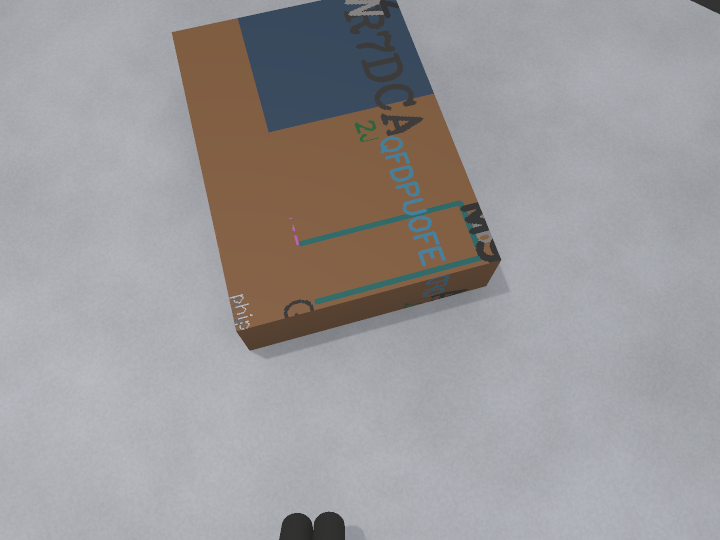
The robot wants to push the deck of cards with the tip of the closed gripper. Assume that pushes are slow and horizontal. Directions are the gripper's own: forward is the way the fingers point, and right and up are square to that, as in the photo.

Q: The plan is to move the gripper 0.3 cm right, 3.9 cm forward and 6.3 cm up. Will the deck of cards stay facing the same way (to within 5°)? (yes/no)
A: yes
